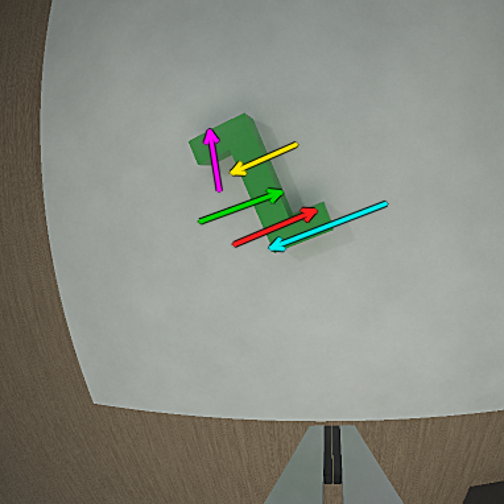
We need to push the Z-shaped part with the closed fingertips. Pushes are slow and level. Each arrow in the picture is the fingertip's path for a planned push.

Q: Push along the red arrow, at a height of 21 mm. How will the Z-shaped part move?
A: It slides, and turns counterclockwise by about 35° (seen from above).
